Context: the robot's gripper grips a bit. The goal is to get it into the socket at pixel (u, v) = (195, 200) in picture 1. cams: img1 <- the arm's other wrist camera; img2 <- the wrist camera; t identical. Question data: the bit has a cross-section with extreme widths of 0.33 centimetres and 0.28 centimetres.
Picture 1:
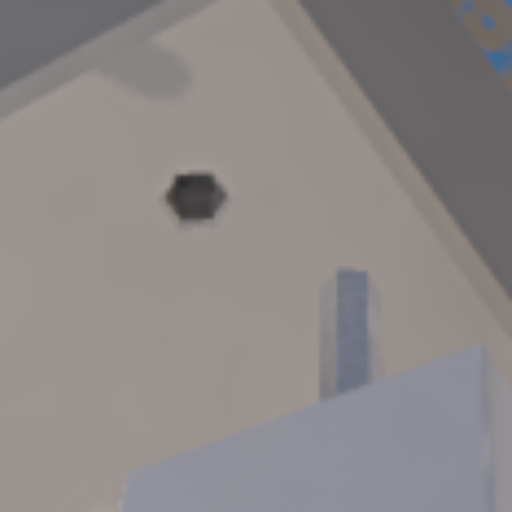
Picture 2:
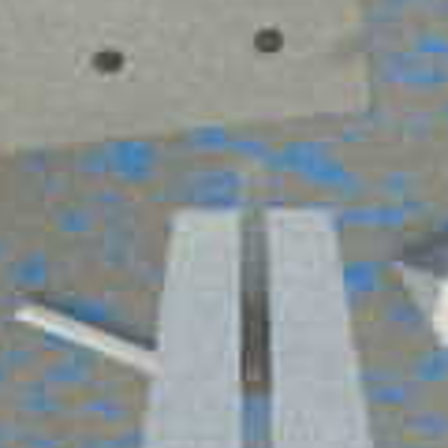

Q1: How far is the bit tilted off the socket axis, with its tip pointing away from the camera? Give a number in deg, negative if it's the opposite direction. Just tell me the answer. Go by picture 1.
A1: -2.8

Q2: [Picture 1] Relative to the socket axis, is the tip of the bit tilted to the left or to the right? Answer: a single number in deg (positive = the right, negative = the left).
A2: 0.9

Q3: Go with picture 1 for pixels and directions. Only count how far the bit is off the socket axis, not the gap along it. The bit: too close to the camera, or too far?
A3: Too close

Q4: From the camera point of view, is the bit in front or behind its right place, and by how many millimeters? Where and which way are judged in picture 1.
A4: In front, 1.4 mm

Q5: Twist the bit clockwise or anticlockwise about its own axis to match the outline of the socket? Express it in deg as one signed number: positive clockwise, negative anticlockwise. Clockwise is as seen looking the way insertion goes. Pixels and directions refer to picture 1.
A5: -6.0

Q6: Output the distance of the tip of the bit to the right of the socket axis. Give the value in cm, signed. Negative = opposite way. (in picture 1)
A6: 0.88

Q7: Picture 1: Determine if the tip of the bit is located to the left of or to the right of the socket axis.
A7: Right
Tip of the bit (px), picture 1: (350, 288)
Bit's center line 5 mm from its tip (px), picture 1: (350, 350)
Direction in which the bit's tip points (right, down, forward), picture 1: [0.01, -0.41, 0.91]
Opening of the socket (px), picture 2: (269, 43)
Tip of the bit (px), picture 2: (251, 165)
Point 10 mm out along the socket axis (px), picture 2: (274, 99)
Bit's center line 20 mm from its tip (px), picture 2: (254, 302)
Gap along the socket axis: 1.03 cm
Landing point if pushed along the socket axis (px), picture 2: (247, 104)
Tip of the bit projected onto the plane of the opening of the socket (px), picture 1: (345, 180)
